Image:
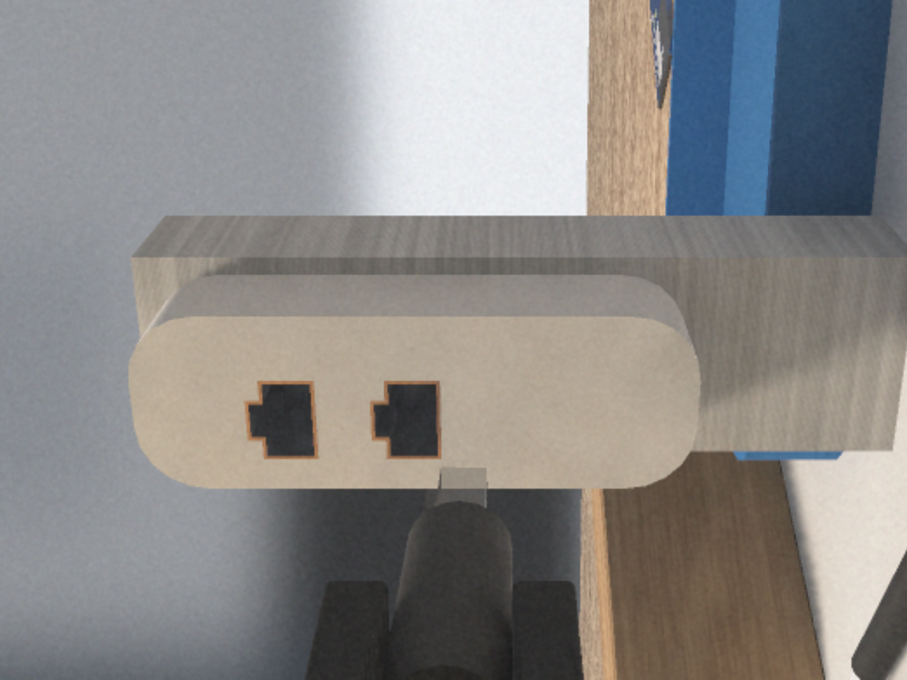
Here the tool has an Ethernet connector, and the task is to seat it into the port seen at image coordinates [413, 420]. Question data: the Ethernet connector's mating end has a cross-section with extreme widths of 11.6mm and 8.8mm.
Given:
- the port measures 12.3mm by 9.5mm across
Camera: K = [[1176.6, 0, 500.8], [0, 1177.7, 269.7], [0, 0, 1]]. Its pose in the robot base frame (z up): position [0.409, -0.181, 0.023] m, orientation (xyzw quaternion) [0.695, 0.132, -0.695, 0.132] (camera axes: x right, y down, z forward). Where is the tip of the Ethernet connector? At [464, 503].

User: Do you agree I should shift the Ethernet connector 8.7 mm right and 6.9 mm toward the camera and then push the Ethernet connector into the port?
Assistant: No. That move goes the wrong way. Tilt the Ethernet connector's tail end 8° away from the camera, pivoting on its tip. Shift the Ethernet connector 8.7 mm left and 6.9 mm toward the camera. Then guide it straight in.
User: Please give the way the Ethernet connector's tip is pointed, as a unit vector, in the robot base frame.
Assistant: [-0.99, -0.13, -0.01]
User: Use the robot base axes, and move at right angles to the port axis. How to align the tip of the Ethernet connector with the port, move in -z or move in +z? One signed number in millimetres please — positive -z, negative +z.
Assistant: -8.0
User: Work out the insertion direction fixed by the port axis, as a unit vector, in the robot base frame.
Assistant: [-1.00, 0.00, 0.00]
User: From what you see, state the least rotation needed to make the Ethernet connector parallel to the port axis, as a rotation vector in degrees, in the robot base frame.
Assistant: [0, 1, -8]
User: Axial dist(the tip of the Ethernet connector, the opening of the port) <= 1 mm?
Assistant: no
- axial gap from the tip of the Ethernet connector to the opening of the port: 10.7 mm
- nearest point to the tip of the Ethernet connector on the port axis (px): [407, 456]
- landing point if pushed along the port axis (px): [466, 465]
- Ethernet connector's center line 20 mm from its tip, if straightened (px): [459, 588]
